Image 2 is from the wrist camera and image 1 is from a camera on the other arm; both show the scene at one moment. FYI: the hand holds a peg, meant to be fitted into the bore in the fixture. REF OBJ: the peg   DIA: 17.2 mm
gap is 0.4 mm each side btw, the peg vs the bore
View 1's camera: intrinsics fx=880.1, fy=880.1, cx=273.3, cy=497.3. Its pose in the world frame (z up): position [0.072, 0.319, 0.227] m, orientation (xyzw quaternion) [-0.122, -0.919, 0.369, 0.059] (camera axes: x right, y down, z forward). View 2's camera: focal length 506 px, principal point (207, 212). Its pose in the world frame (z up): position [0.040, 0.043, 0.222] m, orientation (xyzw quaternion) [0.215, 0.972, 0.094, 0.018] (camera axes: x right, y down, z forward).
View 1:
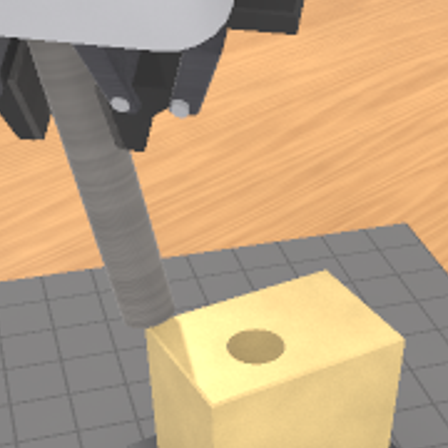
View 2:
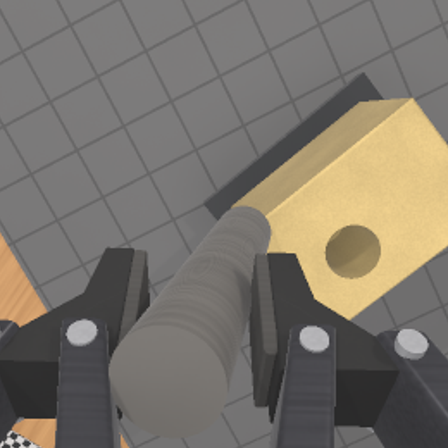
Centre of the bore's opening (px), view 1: (255, 346)
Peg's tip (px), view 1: (149, 313)
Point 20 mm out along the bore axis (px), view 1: (256, 290)
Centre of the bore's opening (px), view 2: (353, 252)
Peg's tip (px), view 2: (243, 232)
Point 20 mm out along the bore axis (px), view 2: (373, 270)
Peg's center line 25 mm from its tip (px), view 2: (232, 253)
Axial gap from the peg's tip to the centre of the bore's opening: 3 mm
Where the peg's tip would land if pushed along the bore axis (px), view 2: (243, 230)
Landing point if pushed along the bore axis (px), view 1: (149, 320)
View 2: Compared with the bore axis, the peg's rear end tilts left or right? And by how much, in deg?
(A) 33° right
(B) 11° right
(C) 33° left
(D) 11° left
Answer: D
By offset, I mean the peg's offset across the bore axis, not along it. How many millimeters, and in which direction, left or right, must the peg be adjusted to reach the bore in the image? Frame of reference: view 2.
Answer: 36 mm, right
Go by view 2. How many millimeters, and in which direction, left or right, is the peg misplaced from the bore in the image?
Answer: 36 mm, left
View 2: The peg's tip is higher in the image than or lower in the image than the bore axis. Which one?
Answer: Higher
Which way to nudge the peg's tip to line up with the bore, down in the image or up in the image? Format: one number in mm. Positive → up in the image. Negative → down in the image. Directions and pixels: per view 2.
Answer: -7
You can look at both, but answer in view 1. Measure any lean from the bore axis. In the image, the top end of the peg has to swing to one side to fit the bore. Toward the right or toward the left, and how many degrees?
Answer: Toward the right, 11°
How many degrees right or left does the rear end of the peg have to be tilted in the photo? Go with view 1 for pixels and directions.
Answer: 11° right.
